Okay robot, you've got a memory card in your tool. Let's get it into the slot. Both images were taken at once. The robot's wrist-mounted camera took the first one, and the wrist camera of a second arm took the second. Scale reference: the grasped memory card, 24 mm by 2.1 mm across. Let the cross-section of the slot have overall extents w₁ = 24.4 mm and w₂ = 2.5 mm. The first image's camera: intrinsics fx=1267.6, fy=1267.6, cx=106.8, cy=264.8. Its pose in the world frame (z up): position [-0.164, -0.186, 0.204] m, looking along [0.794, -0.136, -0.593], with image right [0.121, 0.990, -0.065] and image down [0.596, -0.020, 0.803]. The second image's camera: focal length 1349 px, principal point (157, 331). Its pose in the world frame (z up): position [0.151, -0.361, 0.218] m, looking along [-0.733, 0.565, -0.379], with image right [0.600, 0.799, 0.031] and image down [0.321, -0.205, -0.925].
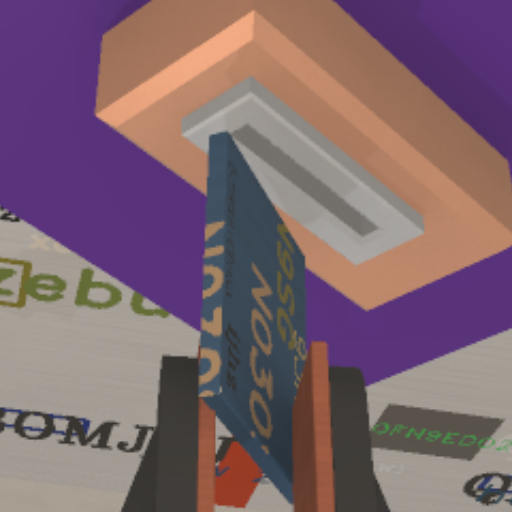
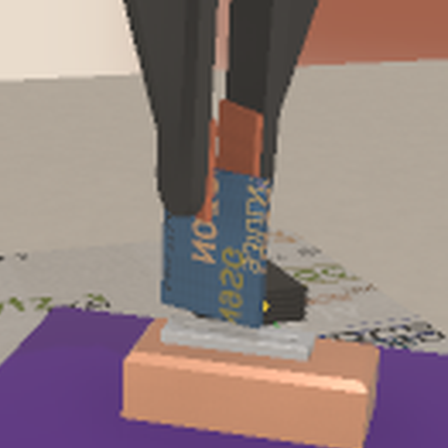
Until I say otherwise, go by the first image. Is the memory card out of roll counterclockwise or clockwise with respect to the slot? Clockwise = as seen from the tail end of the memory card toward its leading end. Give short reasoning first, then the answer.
Across its leading end, its midline runs from (251, 200) to (268, 196)
Matched to the slot, that would run from (252, 202) to (267, 194)
So it's rolled about 19° clockwise
Final answer: Clockwise
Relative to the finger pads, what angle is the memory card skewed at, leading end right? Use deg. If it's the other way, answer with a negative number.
+1
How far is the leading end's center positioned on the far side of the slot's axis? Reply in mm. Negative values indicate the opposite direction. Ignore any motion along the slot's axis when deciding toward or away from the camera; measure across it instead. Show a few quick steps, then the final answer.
The first image: leading end at (259, 198), slot at (307, 188)
The second image: leading end at (210, 315), slot at (238, 331)
Let g be the gap along the axis, d the offset away from the first image's camera, and s the offset to the right in the first image
s ≈ -5.4 mm
In the first image it looks 0.9 mm out along the axis: 0.77 g + 0.64 d + 0.02 s = 0.9
In the second image it looks 3.0 mm out along the axis: 0.93 g - 0.28 d + 0.25 s = 3.0
Solving: g = 3.8 mm, d = -3.0 mm
Final answer: -3.0
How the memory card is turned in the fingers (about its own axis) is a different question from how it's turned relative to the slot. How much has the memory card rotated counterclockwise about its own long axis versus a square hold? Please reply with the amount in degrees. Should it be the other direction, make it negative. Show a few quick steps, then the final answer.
Across its leading end, its midline runs from (251, 200) to (268, 196)
Square in the fingers, that would run from (250, 197) to (269, 198)
So it's rolled about 28° counterclockwise
Final answer: +28
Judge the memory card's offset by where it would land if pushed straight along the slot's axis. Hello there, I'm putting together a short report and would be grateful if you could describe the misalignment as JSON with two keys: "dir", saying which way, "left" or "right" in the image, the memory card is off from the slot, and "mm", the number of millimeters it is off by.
{"dir": "left", "mm": 5.4}
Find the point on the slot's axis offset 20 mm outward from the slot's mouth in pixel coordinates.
(313, 332)
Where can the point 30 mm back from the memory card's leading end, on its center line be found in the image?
(257, 435)
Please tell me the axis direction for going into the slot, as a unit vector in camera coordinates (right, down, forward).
[0.07, -0.80, 0.59]
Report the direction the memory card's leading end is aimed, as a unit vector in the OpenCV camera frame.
[0.08, -0.81, 0.58]
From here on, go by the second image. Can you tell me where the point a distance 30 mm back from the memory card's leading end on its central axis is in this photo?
(216, 179)
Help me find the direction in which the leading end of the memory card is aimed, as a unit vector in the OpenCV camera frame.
[-0.03, 0.92, 0.39]
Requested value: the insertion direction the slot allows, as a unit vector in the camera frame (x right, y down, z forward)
[-0.03, 0.92, 0.38]
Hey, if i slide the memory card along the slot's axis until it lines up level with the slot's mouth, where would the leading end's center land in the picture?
(209, 331)
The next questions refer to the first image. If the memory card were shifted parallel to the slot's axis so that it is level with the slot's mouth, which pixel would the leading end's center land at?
(259, 172)
